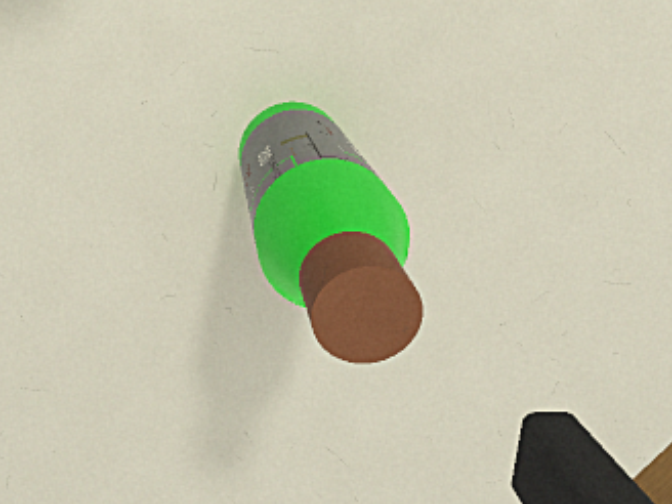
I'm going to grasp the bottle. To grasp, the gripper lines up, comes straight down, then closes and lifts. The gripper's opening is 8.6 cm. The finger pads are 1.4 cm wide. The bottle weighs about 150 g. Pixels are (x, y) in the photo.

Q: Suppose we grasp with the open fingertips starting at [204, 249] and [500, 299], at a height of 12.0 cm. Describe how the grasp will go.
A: It's held firmly, and lifts cleanly.
